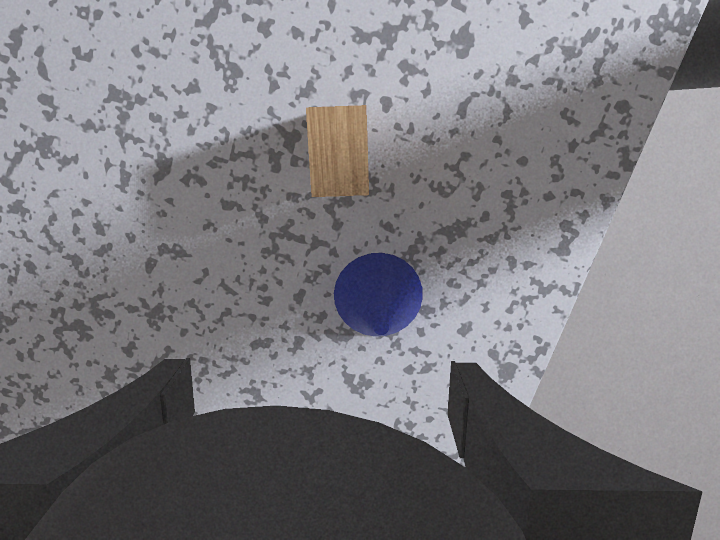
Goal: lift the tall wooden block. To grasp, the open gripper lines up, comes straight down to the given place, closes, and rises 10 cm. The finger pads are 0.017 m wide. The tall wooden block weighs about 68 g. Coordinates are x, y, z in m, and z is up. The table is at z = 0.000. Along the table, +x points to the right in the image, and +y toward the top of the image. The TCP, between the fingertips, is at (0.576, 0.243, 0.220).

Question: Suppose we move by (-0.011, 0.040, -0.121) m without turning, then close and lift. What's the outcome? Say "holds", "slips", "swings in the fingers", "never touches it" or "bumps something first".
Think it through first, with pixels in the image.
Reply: Open fingertips: (241, 181) and (388, 183)
Their height above the table: 0.099 m
Way in: clear.
The fingers overlap it by 0.017 m from their tips.
Width at the pads: 0.027 m
Once gripped, the pads press on it head-on.
Weight: about 68 g
Center of mass: (342, 144), 0.015 m horizontally from the middle of where it's gripped
The pads can hold that.
Answer: holds

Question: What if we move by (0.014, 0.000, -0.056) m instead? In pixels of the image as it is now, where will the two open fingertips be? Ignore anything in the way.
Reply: (276, 310) and (462, 312)

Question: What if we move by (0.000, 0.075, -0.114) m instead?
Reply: (256, 102) and (415, 104)

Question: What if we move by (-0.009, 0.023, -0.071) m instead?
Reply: (221, 241) and (400, 243)
